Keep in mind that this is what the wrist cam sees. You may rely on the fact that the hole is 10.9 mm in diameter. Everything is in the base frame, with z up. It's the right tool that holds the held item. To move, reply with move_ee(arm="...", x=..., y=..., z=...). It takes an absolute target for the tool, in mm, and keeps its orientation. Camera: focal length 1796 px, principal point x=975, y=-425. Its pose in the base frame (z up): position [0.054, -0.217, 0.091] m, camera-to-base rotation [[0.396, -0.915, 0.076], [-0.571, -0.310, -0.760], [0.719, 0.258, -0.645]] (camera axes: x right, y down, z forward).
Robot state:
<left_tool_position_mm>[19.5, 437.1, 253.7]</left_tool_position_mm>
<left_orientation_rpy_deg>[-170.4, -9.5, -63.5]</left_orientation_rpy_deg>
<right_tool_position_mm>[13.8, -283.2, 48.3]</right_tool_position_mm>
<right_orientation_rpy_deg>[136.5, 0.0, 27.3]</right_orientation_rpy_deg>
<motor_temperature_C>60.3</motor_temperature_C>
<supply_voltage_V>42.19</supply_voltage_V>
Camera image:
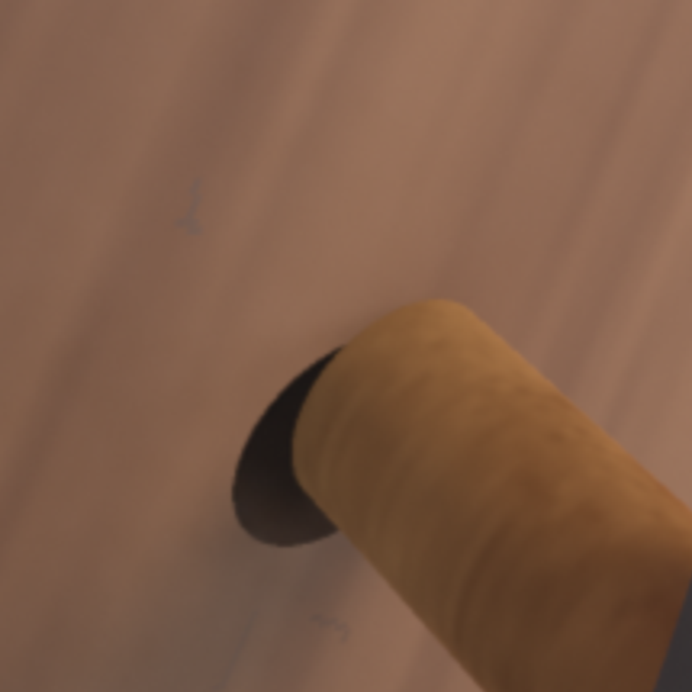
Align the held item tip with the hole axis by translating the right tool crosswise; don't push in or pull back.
move_ee(arm="right", x=11.7, y=-281.4, z=48.3)

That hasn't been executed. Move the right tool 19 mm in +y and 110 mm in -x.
move_ee(arm="right", x=-96.2, y=-264.2, z=48.3)
